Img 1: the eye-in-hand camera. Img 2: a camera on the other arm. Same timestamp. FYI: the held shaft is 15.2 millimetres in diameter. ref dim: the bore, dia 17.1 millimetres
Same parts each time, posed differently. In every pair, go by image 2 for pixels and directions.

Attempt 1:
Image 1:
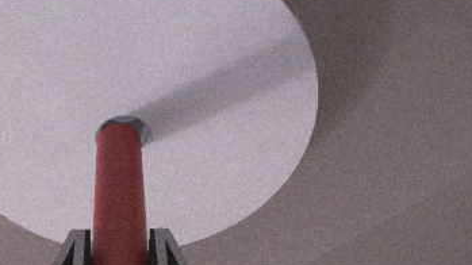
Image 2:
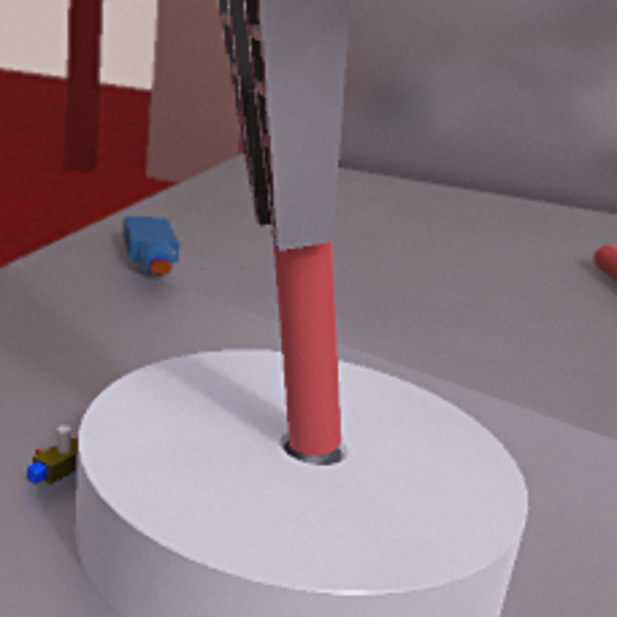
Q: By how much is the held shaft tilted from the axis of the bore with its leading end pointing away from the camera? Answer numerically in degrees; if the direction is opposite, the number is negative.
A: 4
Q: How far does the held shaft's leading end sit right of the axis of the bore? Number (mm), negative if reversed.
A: 0.4
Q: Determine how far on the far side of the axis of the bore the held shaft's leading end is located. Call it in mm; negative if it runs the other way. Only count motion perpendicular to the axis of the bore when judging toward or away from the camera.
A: -1.8
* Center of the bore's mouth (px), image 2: x=313, y=446
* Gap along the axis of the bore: 2.1 mm

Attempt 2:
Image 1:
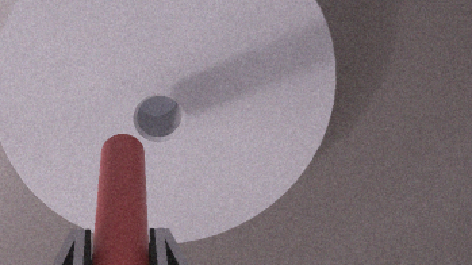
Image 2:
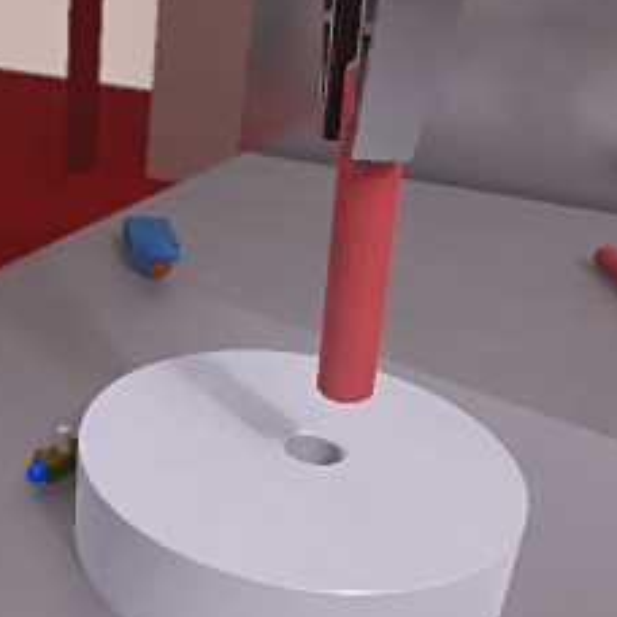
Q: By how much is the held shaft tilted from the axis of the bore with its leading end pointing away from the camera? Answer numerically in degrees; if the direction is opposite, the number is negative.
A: 2
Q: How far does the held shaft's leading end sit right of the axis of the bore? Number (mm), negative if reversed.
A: 5.9
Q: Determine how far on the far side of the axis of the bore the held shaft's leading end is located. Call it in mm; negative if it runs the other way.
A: -13.0
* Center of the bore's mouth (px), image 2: x=313, y=446
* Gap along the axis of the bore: 26.0 mm

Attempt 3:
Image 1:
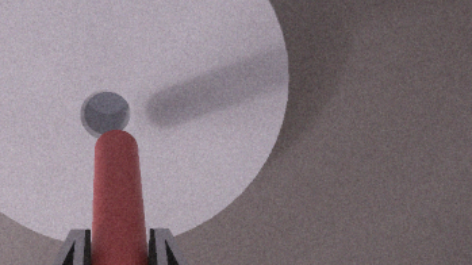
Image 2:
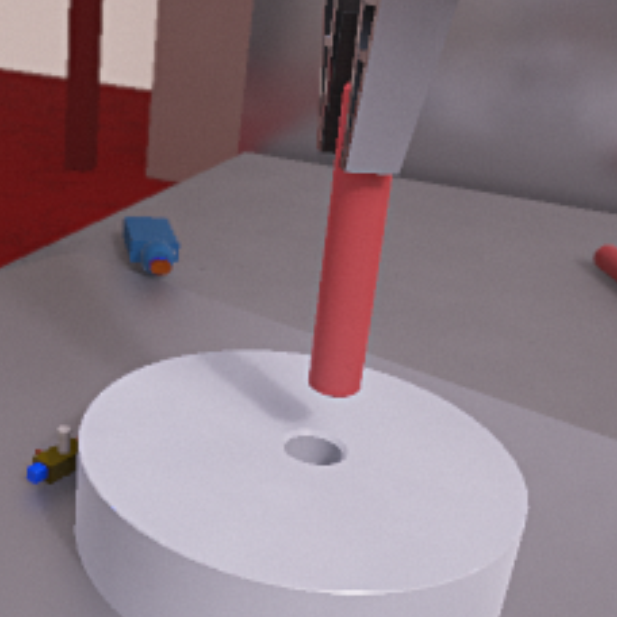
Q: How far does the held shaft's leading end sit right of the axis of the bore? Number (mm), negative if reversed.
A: 2.9
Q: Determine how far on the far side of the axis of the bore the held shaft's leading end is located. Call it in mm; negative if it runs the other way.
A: 4.5
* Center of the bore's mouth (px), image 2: x=313, y=446
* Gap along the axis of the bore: 18.2 mm
